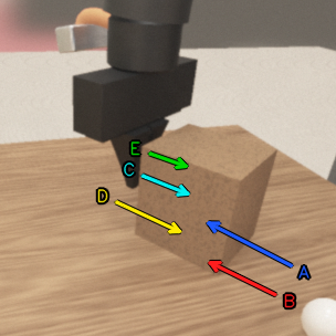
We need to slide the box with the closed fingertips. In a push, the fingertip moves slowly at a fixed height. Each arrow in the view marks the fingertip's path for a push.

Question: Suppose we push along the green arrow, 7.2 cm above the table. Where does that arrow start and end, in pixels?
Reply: From [150, 153] to [186, 166]

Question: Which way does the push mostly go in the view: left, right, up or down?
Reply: right

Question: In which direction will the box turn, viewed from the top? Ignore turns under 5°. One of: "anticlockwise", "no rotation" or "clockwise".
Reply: no rotation
